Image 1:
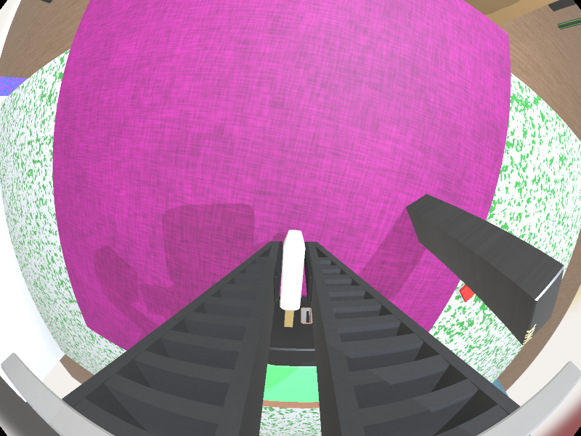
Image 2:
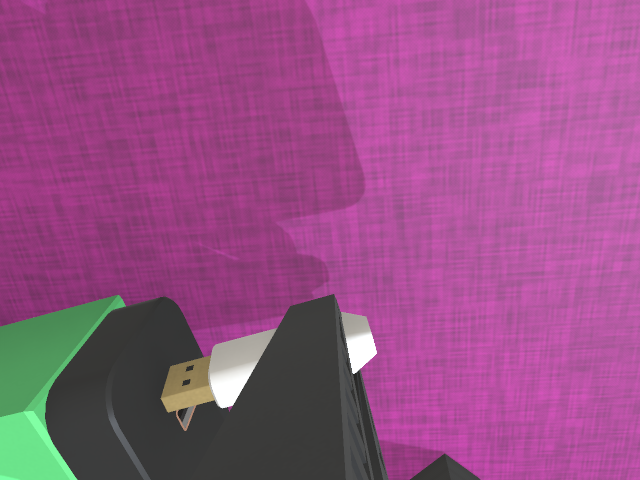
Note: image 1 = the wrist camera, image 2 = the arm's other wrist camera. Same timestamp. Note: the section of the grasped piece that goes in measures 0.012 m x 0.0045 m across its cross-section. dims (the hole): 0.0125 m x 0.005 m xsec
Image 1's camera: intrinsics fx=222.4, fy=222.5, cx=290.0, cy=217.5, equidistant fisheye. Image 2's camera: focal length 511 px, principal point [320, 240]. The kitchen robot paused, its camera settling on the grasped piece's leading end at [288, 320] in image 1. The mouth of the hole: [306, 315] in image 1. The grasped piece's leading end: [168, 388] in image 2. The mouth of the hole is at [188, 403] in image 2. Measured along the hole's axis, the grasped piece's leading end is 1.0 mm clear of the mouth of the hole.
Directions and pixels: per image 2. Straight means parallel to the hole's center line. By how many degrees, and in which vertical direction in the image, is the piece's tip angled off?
2° down
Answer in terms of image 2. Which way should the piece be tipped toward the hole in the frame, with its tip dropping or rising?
rising
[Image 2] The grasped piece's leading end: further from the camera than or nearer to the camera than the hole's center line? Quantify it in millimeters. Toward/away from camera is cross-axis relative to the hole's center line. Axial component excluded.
10.6 mm nearer
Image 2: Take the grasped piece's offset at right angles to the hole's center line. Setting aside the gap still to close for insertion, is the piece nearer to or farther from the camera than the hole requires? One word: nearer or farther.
nearer
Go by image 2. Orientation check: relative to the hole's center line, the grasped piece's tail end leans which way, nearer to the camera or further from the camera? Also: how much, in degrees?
8° further
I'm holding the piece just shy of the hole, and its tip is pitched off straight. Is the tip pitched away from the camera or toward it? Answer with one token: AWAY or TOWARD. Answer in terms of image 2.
TOWARD
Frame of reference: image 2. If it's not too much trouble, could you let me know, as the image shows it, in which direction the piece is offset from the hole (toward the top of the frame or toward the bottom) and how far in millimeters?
Toward the top of the frame, 4.6 mm
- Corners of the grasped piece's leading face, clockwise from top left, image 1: [284, 314], [292, 314], [292, 327], [284, 327]
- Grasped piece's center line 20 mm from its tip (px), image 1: [290, 289]
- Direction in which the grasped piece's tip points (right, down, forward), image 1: [-0.06, 0.98, 0.17]
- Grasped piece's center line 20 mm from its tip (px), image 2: [249, 367]
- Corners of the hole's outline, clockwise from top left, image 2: [191, 380], [198, 394], [185, 429], [176, 413]
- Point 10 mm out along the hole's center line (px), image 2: [224, 395]
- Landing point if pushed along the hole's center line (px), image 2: [164, 389]
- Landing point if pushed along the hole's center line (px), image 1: [288, 322]
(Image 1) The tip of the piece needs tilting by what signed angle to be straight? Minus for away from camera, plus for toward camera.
-8°
